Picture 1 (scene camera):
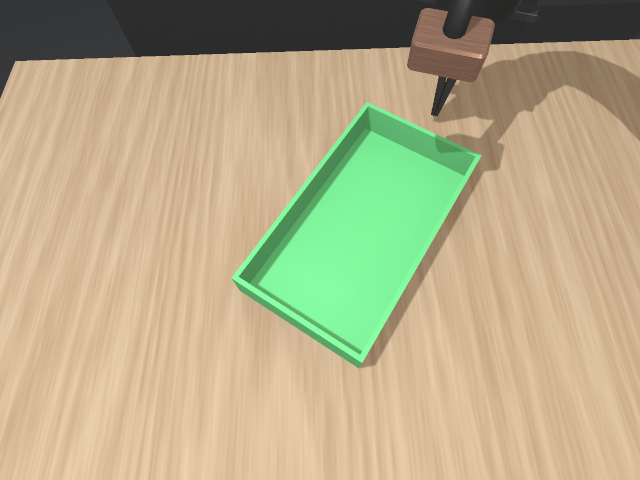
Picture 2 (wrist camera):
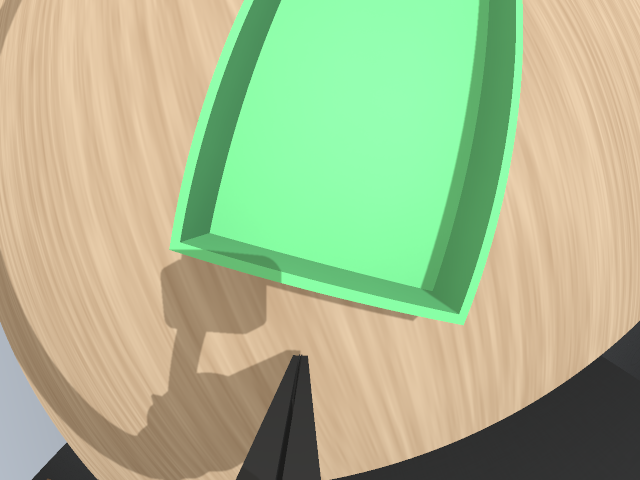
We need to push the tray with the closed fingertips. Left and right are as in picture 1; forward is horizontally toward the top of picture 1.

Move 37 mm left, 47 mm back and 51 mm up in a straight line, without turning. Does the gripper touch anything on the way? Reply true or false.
false
